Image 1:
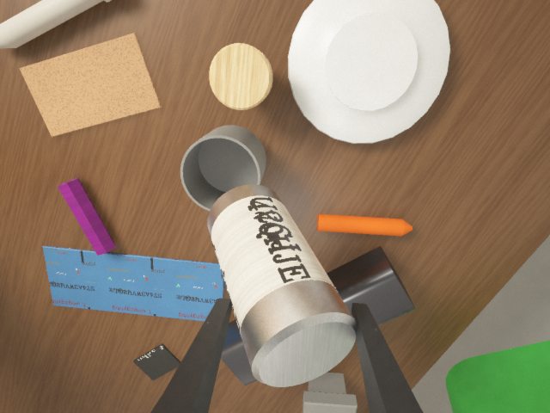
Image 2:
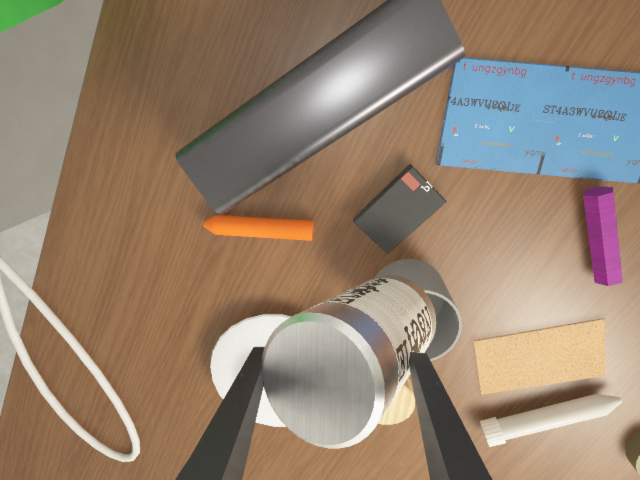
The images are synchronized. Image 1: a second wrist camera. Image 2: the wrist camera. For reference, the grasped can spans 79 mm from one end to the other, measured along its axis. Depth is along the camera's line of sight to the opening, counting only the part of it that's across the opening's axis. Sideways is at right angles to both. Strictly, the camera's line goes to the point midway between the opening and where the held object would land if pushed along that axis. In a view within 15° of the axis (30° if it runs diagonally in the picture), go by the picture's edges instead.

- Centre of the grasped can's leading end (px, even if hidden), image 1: (245, 215)
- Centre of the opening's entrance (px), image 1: (220, 176)
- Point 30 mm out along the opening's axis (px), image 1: (206, 194)
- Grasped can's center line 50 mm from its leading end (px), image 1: (279, 289)
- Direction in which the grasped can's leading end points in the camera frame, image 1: [-0.33, -0.57, 0.75]
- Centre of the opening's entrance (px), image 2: (418, 328)
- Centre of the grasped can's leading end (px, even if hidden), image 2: (393, 316)
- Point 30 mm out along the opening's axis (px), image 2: (429, 367)
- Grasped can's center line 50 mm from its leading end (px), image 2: (353, 350)
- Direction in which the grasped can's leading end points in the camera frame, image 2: [0.44, -0.06, 0.90]
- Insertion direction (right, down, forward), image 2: [0.06, -0.36, 0.93]
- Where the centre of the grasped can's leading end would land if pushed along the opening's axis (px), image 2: (389, 299)
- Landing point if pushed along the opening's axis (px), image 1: (248, 204)

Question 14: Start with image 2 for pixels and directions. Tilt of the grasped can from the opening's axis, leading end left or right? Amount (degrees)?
Right, 17 deg

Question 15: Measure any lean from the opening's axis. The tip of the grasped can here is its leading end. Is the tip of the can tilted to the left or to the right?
The tip is tilted to the right.

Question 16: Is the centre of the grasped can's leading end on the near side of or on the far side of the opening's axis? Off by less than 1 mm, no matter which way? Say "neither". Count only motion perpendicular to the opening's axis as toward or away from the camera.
Near side

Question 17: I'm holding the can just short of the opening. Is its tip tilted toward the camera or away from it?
Away from the camera.

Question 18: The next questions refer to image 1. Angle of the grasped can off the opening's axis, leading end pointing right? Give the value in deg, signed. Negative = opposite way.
-28

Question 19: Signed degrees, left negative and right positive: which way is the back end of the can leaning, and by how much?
+28°

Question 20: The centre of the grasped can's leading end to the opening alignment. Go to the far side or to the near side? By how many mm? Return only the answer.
Near side, 6.6 mm
